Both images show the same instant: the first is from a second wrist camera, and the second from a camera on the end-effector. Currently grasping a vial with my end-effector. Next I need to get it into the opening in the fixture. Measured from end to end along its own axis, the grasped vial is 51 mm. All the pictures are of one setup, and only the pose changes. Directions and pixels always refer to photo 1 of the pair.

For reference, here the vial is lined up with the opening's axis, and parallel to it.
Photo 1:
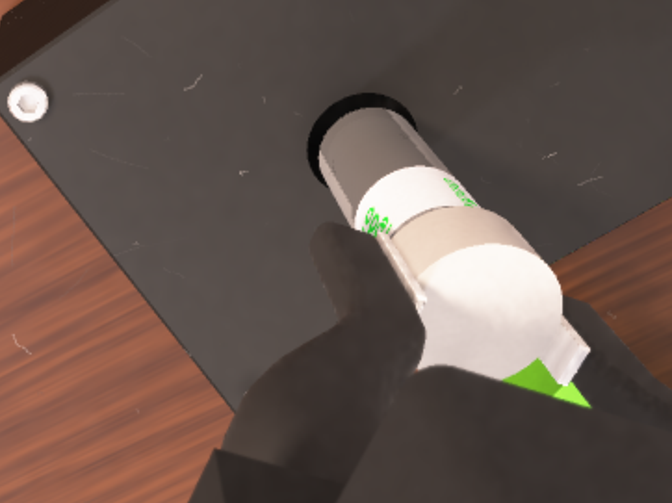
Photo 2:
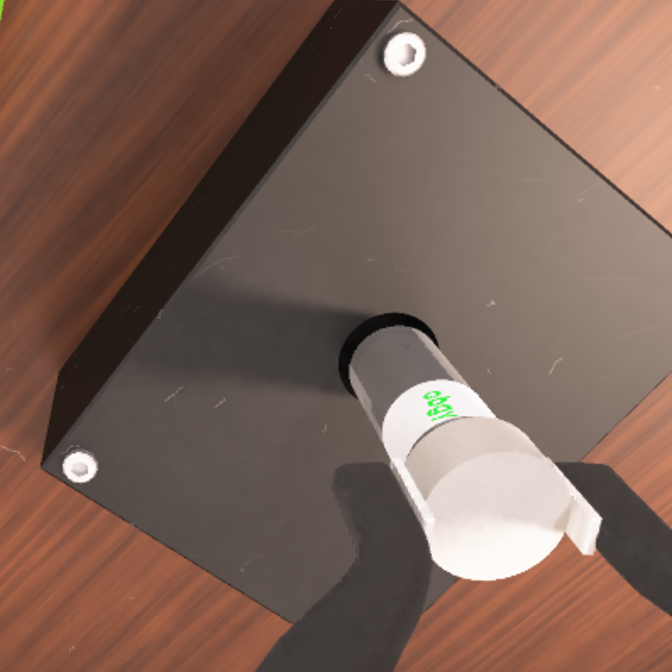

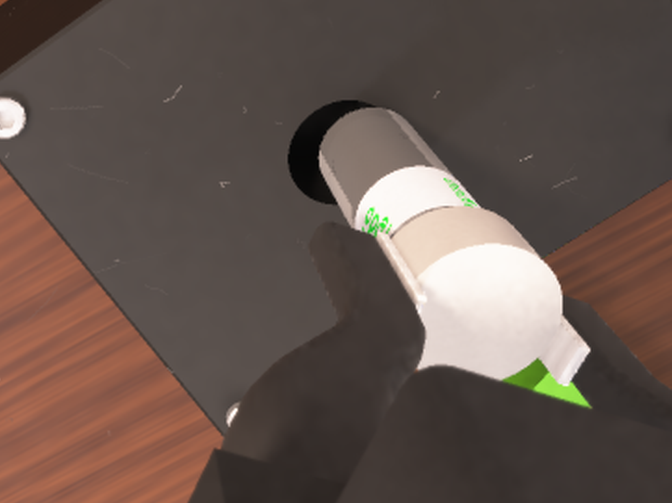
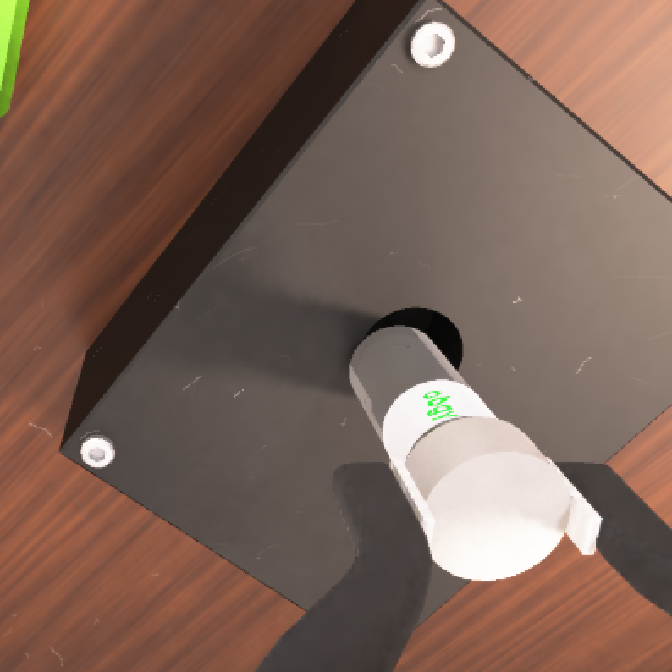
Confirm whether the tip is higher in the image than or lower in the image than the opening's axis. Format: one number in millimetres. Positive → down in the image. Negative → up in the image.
-0.6
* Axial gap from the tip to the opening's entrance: 1.0 mm

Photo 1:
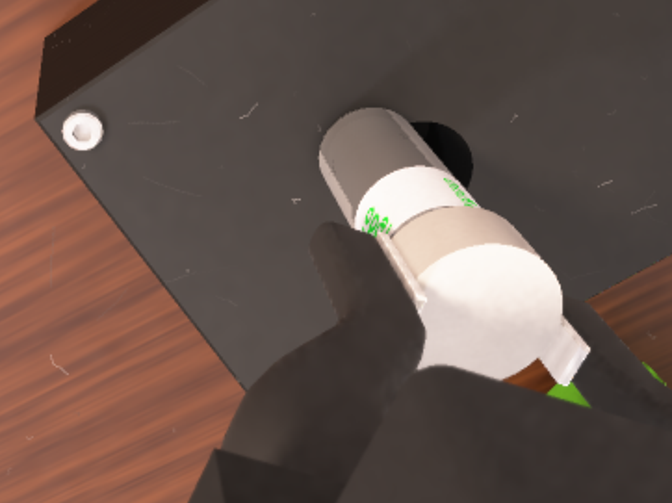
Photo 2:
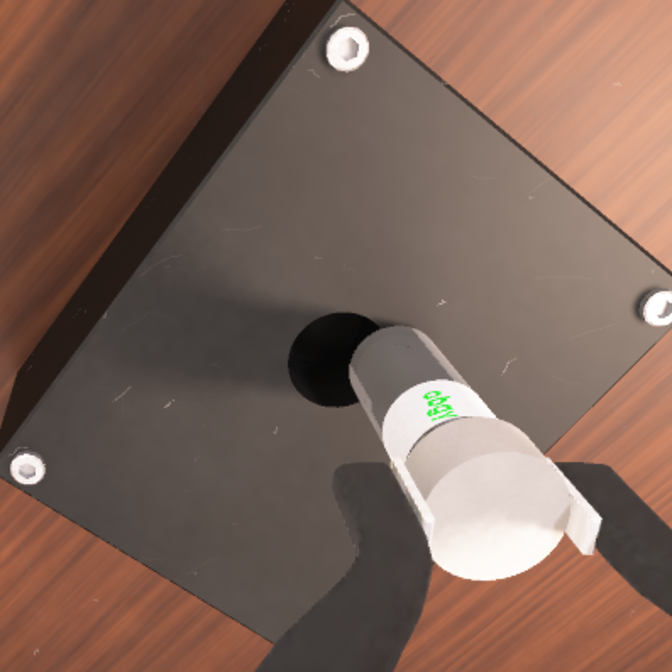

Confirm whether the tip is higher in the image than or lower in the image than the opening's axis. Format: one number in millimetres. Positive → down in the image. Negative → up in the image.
-3.9
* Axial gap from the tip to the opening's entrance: 0.1 mm
